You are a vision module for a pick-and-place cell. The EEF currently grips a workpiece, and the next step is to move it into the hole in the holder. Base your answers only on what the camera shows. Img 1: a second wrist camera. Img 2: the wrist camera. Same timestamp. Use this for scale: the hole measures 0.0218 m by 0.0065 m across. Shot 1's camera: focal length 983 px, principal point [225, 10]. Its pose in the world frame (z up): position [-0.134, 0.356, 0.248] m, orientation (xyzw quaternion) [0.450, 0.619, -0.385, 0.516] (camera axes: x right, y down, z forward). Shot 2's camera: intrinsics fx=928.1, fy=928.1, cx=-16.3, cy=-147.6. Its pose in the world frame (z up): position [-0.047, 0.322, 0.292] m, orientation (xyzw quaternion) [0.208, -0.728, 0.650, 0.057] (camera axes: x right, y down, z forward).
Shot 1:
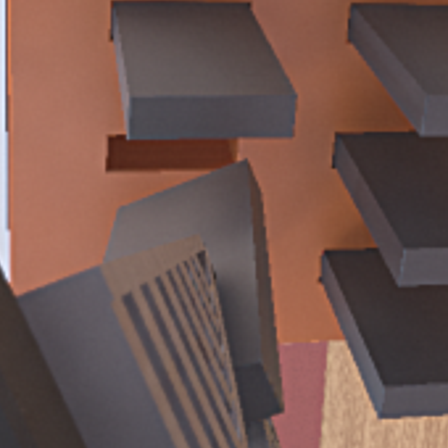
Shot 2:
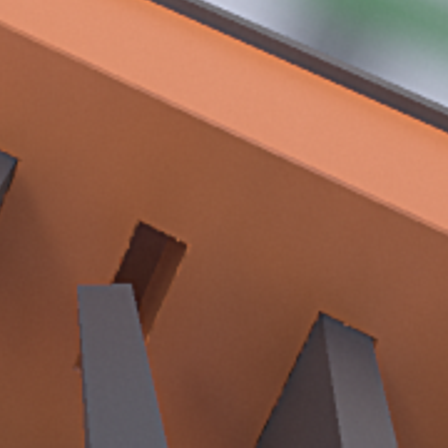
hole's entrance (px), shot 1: [173, 152]
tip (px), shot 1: [189, 199]
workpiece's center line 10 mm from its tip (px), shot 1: [187, 225]
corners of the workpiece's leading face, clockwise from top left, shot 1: [118, 207], [247, 157], [261, 192], [133, 241]
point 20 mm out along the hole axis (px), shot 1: [188, 216]
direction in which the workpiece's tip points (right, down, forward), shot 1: [0.00, -0.18, 0.98]
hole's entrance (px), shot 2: [130, 308]
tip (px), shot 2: [108, 381]
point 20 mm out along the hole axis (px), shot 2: [108, 407]
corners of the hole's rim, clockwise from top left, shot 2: [139, 222], [188, 246], [122, 393], [75, 368]
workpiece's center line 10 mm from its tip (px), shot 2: [115, 433]
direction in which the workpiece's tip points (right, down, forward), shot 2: [0.06, 0.04, 1.00]
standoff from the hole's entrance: 14.4 mm
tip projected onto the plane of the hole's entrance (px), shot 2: [124, 312]
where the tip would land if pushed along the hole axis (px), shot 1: [179, 155]
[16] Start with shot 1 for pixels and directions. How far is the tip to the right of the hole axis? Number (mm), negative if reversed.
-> 0.8
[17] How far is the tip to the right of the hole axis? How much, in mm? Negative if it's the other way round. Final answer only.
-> 0.8
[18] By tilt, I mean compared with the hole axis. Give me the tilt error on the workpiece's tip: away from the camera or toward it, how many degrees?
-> Away from the camera, 11°
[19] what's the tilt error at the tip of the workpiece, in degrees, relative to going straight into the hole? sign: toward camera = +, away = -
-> -11°
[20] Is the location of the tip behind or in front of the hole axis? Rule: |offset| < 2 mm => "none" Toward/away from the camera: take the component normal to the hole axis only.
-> none
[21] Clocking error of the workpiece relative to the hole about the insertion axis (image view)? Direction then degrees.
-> CCW 25 deg
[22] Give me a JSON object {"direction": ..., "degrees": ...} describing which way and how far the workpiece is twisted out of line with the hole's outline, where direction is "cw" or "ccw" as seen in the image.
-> {"direction": "ccw", "degrees": 25}
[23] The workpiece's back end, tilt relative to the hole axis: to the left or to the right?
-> left
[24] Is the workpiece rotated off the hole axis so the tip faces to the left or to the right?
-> right
